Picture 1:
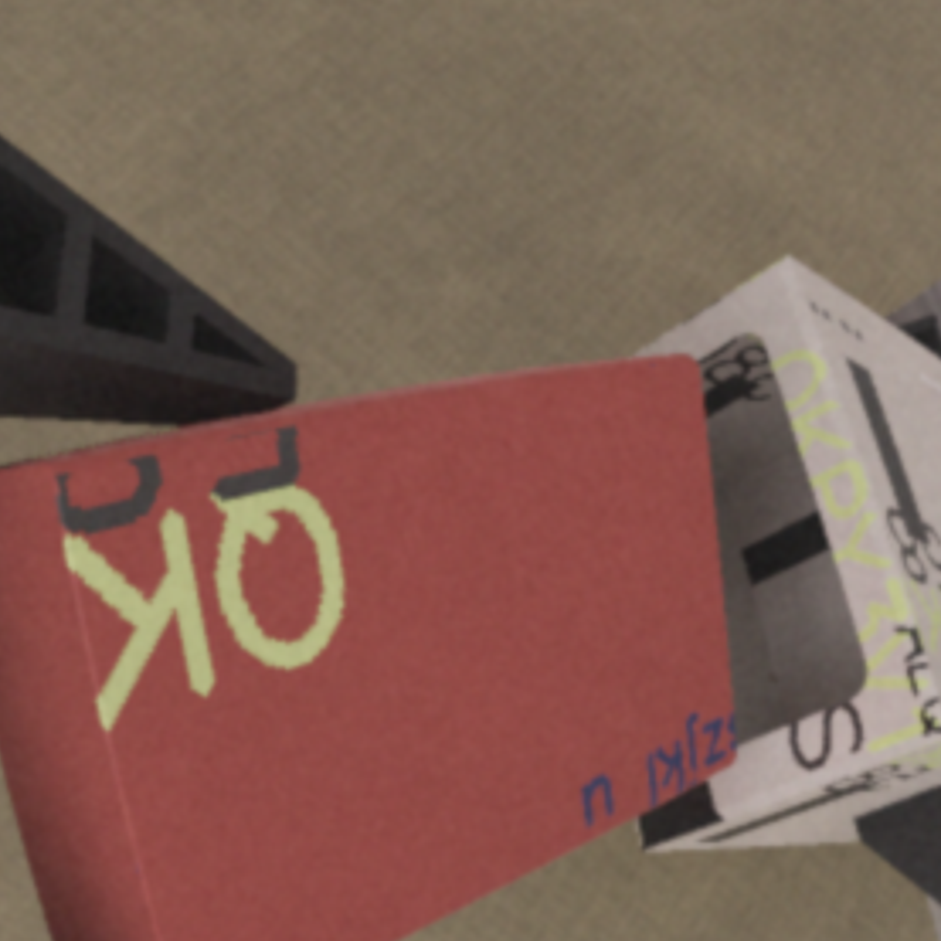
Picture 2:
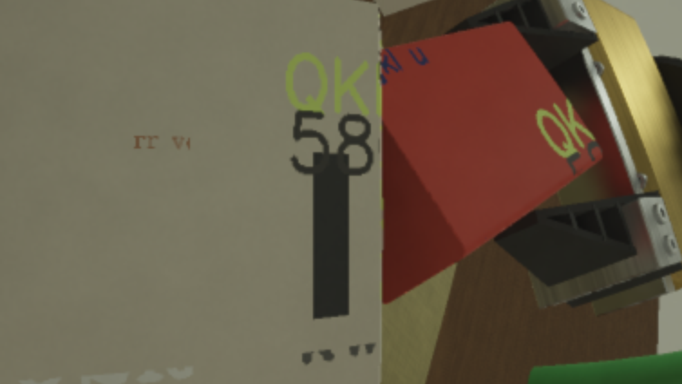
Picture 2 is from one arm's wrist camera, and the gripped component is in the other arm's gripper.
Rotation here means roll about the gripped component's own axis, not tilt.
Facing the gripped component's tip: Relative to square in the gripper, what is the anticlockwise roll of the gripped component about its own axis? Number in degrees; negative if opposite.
7

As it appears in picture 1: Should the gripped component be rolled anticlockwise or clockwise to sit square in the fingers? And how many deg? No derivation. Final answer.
Anticlockwise, 7 deg

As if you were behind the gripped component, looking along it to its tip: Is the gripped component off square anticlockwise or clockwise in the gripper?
Clockwise

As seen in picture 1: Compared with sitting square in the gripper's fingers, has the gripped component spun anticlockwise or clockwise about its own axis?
Clockwise

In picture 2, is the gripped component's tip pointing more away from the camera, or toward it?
Toward
